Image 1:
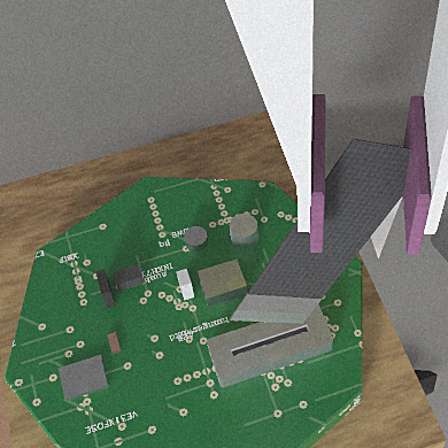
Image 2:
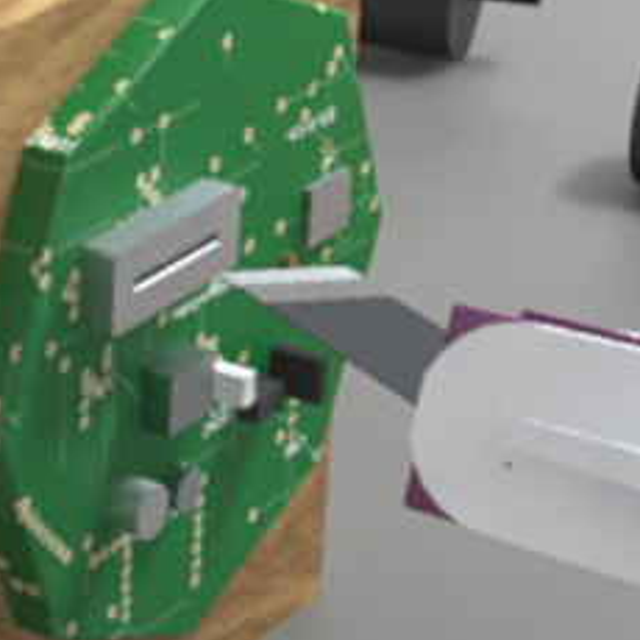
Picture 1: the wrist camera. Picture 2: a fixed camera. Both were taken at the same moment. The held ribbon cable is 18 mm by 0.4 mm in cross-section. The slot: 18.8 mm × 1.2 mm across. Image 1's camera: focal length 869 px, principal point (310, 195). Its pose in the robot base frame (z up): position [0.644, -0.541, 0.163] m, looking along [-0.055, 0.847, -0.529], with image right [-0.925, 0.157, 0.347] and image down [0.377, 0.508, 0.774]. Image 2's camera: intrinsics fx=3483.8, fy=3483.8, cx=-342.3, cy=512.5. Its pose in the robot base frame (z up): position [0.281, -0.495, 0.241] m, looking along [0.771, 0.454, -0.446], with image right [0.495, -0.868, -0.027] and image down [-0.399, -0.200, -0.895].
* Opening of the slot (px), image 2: (177, 260)
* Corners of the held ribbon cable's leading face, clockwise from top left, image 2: (221, 272), (343, 266), (342, 269), (221, 276)
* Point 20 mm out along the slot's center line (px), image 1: (267, 301)
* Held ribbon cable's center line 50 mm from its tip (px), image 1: (374, 175)
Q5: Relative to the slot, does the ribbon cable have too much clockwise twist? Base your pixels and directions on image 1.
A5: Yes.
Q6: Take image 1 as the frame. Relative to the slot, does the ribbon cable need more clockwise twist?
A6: No.
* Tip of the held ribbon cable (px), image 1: (266, 321)
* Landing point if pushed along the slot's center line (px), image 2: (182, 245)
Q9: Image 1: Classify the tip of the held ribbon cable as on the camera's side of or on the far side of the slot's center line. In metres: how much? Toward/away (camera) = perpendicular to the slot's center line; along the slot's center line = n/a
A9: Camera's side, 0.0019 m
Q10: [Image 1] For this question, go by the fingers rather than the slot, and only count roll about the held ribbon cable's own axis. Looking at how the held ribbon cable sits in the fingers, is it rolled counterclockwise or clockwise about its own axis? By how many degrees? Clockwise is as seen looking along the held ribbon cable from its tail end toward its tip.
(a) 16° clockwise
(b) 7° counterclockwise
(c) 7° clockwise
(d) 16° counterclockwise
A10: d
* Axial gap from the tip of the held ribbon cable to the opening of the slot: 0.0141 m
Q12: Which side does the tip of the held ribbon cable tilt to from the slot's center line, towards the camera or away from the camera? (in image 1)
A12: Towards
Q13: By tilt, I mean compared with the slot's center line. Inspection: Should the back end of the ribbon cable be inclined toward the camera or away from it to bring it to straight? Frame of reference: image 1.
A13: The back end should be inclined 8° toward the camera.
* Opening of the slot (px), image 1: (270, 340)
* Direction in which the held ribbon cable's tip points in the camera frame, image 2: [-0.39, -0.41, 0.83]
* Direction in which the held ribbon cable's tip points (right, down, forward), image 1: [-0.43, 0.64, 0.64]
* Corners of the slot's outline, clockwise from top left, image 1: (231, 350), (306, 325), (308, 330), (233, 355)
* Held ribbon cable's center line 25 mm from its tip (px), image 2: (401, 347)
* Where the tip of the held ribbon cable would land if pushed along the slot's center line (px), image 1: (269, 347)
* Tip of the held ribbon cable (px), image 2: (282, 271)
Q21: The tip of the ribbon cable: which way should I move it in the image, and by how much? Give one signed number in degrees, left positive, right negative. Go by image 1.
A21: -26°
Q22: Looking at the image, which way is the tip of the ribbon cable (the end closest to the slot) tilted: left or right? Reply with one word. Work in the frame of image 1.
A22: left
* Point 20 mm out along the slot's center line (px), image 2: (321, 298)
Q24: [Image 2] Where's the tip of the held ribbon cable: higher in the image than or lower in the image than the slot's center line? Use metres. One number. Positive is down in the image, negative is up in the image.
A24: -0.0020
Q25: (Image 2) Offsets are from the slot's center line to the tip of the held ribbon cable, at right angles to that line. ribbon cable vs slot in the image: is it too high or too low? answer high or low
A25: high
